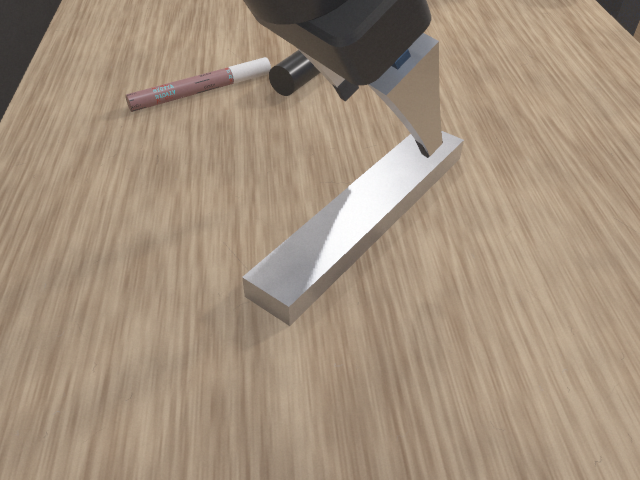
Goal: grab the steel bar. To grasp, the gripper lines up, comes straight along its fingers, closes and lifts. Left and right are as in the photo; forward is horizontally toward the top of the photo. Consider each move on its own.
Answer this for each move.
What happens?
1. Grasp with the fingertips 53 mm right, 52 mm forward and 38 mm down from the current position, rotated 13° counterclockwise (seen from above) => The fingers miss it, and close on air.
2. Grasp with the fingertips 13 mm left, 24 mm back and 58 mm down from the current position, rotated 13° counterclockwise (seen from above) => It's held firmly, and lifts cleanly.
